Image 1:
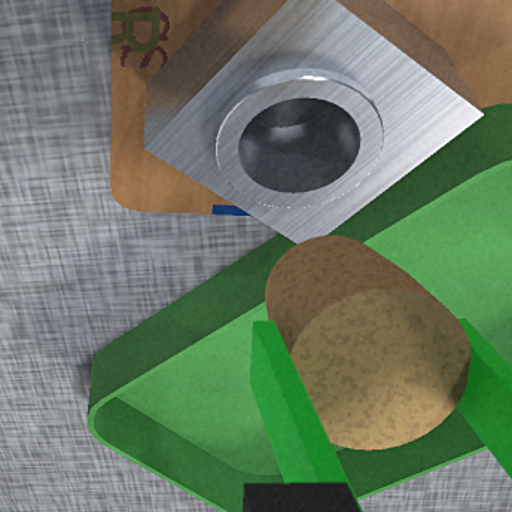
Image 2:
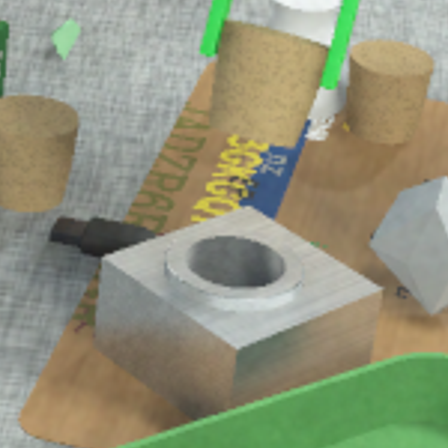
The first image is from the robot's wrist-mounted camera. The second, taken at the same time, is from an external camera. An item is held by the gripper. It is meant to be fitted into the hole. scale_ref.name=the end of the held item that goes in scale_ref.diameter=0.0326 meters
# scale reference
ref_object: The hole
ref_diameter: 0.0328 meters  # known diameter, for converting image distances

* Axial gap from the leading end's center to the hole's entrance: 48.4 mm
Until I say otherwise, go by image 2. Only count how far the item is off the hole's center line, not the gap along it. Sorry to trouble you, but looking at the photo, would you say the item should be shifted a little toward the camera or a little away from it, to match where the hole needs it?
away
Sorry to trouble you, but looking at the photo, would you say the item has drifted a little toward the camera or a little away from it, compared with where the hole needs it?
toward
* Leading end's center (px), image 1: [326, 291]
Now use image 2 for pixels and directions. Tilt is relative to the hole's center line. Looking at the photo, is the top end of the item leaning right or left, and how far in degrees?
Right, 7°
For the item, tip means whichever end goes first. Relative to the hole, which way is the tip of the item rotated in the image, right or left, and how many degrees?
Left, 7 degrees
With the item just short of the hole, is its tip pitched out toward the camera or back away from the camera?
Out toward the camera
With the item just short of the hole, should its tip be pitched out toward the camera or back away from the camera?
Back away from the camera
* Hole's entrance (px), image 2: [235, 261]
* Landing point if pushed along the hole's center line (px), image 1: [297, 160]
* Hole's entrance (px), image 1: [298, 147]
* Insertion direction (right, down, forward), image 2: [-0.14, 0.89, 0.44]
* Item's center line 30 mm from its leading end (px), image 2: [276, 41]
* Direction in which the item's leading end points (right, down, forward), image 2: [-0.26, 0.96, 0.10]
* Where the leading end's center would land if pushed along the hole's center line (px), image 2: [233, 268]
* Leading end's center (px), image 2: [251, 134]
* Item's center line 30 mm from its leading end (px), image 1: [373, 364]
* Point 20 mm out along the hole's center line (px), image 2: [242, 207]
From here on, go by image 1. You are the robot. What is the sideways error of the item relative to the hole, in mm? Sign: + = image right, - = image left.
-1.2 mm
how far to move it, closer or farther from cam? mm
closer, 4.4 mm
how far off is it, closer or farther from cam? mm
farther, 4.4 mm
